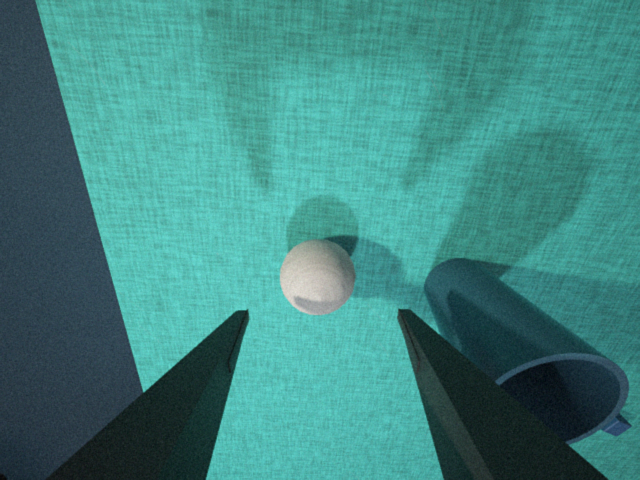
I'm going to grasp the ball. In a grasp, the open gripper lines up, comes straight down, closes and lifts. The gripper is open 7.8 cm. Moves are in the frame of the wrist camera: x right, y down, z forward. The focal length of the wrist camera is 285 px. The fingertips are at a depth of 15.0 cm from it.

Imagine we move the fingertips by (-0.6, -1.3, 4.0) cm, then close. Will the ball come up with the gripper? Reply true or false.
true

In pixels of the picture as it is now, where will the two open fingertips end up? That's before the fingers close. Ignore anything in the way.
(254, 278) and (371, 277)

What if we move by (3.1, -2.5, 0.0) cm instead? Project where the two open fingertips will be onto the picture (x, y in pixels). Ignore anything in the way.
(307, 266) and (455, 265)

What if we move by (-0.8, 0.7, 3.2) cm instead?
(249, 312) and (371, 311)

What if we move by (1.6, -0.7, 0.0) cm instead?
(280, 300) and (428, 299)

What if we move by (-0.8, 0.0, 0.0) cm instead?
(234, 313) and (381, 313)
